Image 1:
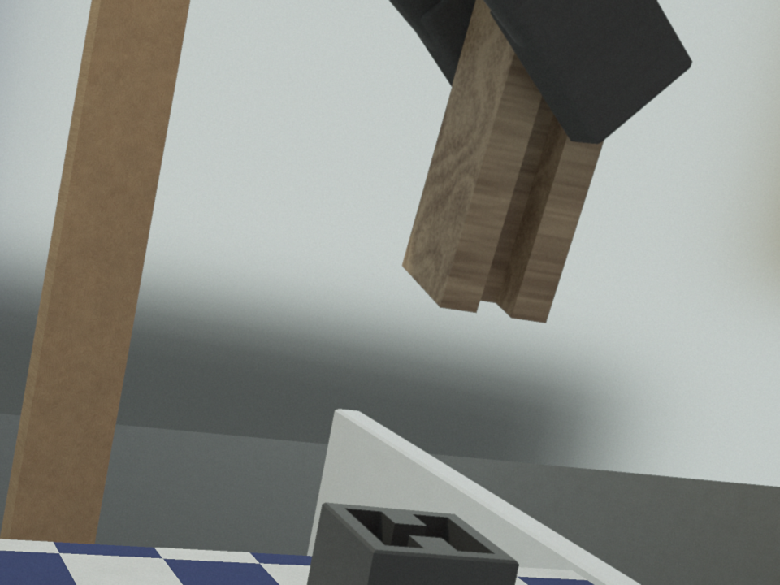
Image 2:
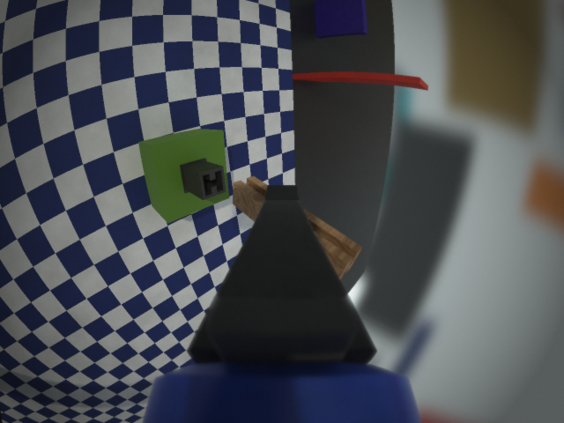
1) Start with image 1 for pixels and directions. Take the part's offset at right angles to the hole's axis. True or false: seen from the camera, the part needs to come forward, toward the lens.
True
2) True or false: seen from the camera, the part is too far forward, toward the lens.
False
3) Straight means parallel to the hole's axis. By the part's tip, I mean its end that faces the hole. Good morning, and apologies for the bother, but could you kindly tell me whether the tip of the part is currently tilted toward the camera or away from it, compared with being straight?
Away
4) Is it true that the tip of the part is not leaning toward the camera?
Yes
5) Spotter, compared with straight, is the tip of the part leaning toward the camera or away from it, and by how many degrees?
Away from the camera, 12°
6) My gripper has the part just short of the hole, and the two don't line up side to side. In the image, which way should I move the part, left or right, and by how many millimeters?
Left, 1 mm
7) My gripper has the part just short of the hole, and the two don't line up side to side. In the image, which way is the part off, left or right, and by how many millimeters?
Right, 1 mm
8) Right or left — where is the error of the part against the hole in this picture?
Right
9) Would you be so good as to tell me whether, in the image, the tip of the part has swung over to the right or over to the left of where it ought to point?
It has swung 5° over to the left.
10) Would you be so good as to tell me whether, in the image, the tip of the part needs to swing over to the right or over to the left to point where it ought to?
It needs to swing 5° over to the right.
